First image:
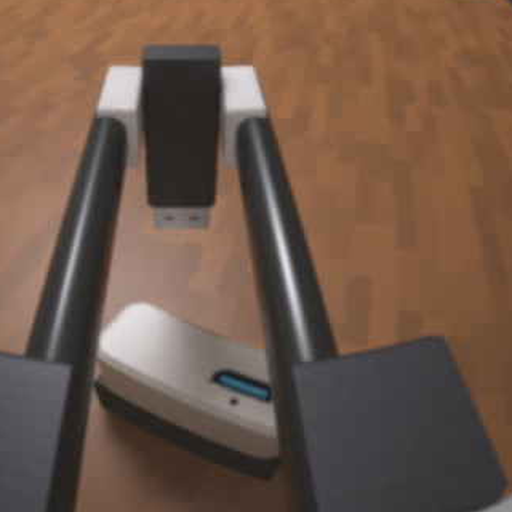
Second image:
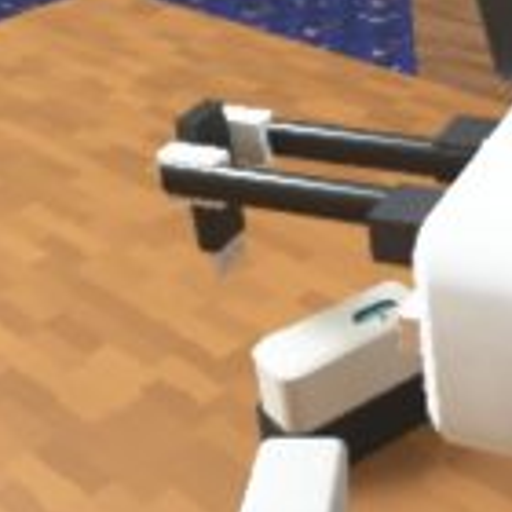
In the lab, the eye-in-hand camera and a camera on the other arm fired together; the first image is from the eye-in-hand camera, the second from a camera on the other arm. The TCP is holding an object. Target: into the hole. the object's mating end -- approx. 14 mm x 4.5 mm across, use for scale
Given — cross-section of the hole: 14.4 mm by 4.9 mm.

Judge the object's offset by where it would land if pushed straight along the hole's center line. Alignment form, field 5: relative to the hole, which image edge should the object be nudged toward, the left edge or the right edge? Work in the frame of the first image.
Right edge
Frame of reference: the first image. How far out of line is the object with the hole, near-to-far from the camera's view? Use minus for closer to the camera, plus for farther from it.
+37.9 mm
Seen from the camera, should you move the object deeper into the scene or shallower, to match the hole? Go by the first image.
Shallower
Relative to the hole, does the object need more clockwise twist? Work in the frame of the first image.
Yes.
